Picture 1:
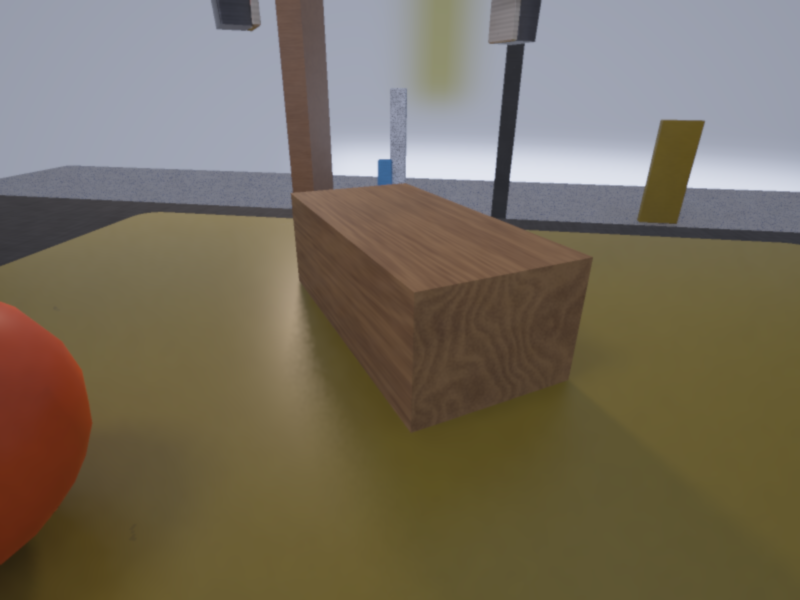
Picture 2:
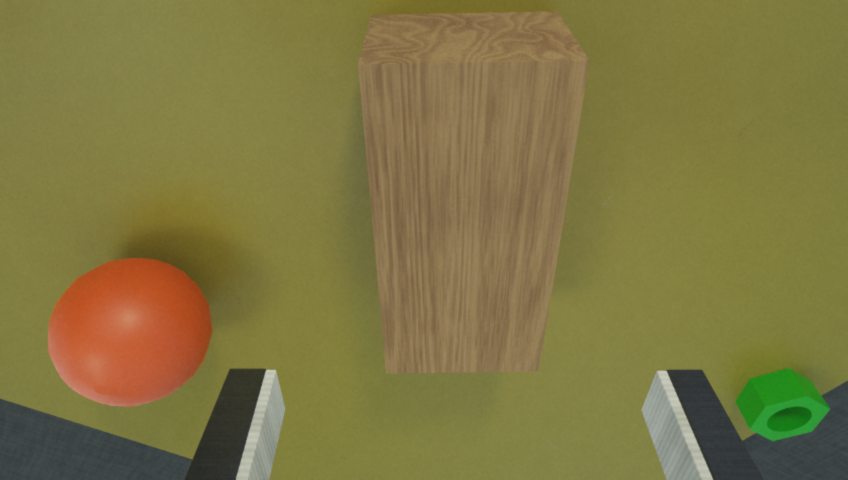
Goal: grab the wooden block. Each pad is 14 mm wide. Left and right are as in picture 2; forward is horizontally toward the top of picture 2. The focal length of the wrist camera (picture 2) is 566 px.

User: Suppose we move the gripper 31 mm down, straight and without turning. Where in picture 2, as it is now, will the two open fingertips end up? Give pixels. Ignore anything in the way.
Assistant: (303, 296) and (612, 296)

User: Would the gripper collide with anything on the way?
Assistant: No.

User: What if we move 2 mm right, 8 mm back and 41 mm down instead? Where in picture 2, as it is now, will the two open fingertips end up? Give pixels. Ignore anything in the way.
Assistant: (320, 292) and (604, 293)

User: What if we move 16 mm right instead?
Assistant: (353, 389) and (719, 389)
